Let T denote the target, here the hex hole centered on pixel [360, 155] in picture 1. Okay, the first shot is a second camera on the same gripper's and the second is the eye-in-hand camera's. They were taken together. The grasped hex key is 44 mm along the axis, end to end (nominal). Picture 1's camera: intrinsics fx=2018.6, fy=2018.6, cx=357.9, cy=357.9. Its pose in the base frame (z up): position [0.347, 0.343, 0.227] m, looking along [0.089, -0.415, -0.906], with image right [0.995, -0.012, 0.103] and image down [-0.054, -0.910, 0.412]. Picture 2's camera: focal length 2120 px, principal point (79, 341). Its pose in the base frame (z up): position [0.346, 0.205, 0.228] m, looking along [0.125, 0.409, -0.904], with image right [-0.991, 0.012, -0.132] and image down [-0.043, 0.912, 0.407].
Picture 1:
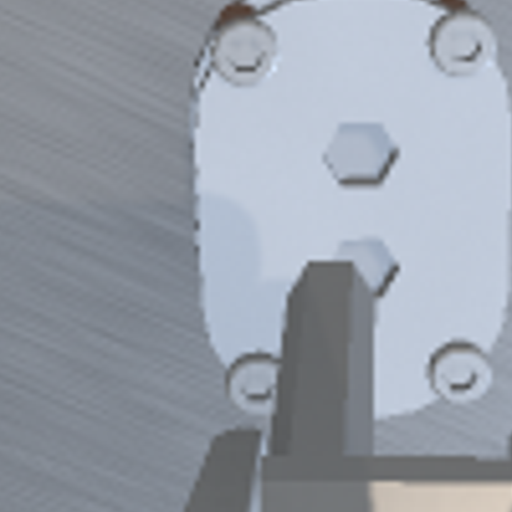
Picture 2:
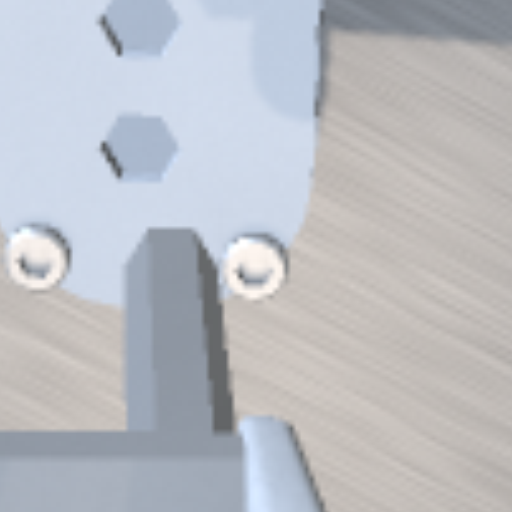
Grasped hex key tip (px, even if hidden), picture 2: (170, 264)
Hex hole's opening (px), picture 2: (140, 149)
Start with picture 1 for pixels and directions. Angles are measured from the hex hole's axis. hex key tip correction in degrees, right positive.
-7
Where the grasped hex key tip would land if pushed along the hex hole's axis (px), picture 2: (202, 137)
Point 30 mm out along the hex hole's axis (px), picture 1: (395, 260)
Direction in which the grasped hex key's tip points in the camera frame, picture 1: [0.01, -0.41, 0.91]
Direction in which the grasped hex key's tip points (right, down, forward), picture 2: [0.01, -0.41, 0.91]
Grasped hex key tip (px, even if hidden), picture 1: (331, 295)
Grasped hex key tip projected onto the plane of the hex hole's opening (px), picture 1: (302, 171)
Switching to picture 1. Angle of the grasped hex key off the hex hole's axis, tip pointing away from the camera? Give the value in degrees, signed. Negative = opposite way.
2
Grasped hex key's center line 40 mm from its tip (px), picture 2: (184, 489)
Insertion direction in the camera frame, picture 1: [-0.10, -0.41, 0.91]
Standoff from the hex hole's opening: 33.8 mm
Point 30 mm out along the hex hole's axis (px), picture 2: (103, 261)
